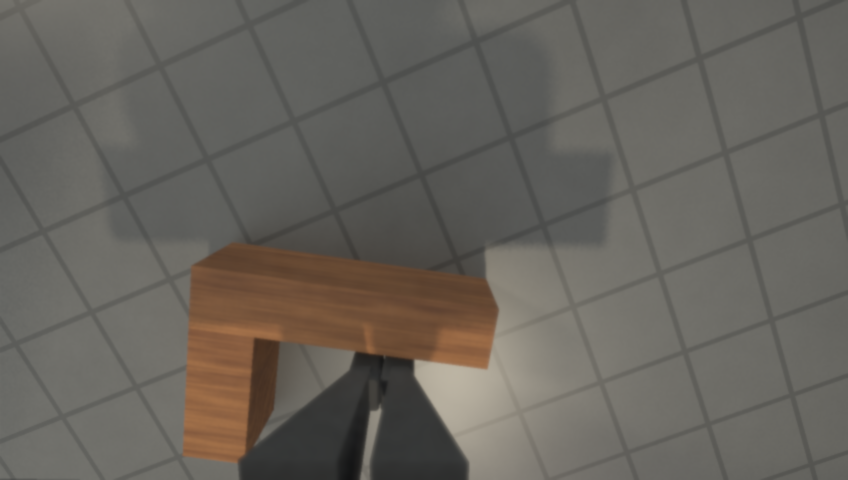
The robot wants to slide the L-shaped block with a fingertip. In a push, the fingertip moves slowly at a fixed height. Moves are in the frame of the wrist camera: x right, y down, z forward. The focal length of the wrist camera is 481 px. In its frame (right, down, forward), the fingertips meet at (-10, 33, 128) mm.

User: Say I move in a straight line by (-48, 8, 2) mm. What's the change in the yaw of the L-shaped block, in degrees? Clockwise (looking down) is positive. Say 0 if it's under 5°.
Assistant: 13

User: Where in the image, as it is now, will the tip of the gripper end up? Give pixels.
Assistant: (207, 393)

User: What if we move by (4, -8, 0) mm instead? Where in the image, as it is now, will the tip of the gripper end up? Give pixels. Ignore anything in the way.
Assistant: (398, 335)
